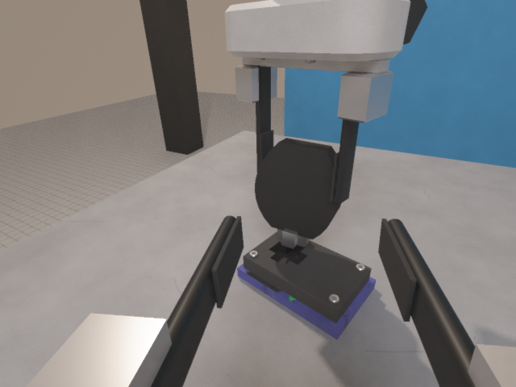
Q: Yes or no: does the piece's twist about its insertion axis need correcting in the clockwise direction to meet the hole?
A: Yes
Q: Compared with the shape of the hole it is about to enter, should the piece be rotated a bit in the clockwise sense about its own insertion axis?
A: Yes
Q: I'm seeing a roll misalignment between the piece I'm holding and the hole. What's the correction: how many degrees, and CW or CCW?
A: 14° CW
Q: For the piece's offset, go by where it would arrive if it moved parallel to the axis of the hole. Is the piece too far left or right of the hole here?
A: right
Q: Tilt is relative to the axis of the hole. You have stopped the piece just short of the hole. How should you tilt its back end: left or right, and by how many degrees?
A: Left, 4°
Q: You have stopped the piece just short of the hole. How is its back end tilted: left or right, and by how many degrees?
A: Right, 4°
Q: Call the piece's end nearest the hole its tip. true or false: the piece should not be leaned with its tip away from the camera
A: false
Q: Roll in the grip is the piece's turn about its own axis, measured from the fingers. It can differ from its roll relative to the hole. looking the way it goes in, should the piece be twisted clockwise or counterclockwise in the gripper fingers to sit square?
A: clockwise
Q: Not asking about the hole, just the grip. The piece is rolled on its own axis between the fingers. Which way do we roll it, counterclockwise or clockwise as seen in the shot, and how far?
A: Clockwise, 18°
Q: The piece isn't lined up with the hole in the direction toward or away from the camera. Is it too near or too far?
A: Too far
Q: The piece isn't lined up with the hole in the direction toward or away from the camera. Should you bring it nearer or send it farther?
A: Nearer
